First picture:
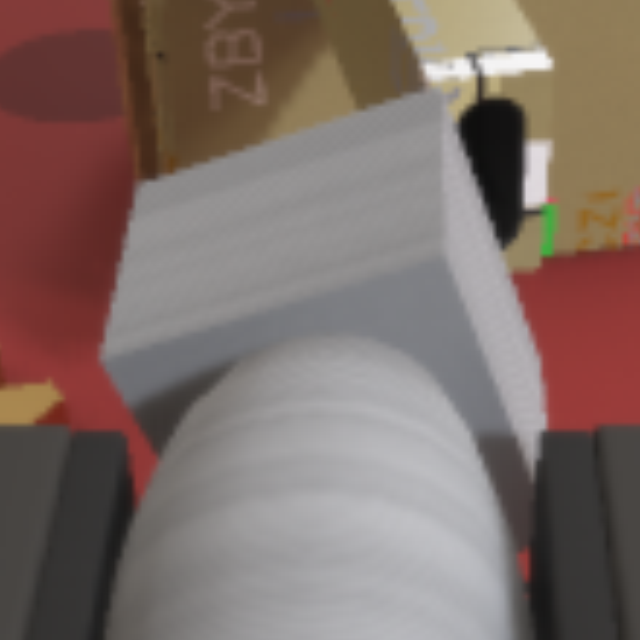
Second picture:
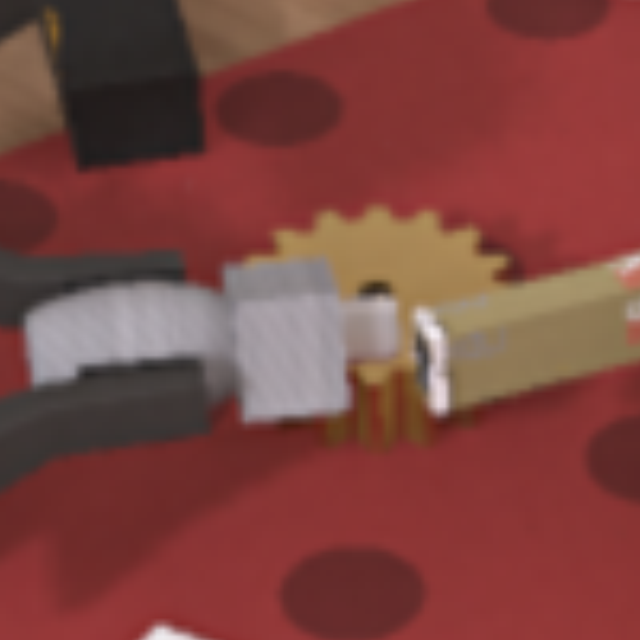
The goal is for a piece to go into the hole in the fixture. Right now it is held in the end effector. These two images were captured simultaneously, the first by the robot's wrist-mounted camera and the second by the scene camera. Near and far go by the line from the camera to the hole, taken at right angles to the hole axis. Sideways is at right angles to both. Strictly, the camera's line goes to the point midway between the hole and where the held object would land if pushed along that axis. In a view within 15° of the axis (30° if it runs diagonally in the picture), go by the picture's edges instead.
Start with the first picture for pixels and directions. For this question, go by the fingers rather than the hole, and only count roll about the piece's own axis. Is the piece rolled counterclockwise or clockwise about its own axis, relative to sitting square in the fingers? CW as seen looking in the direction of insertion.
Counterclockwise
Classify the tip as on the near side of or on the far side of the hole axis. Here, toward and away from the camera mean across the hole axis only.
Near side
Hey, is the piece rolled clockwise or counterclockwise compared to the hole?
Counterclockwise
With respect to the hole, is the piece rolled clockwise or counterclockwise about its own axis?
Counterclockwise
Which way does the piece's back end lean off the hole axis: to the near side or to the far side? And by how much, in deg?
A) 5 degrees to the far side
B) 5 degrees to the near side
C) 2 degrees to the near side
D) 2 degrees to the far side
B
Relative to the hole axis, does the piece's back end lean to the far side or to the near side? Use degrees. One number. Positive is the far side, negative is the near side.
-5
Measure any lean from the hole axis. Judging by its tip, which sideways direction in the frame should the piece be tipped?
Left
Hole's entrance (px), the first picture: x=488, y=179
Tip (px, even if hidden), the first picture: x=351, y=191
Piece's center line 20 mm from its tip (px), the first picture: x=342, y=391
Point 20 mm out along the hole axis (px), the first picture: x=580, y=369
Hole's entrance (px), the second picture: x=423, y=363
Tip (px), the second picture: x=397, y=326
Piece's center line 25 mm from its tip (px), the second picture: x=235, y=343
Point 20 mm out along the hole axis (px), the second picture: x=299, y=395
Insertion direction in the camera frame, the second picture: [0.91, -0.28, 0.29]
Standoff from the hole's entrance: 0.7 mm
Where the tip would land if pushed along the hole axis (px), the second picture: x=402, y=325
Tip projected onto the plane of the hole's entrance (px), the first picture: x=349, y=185
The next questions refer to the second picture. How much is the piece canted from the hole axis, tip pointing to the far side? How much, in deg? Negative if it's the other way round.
-9
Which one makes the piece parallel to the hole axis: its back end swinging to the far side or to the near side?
Near side
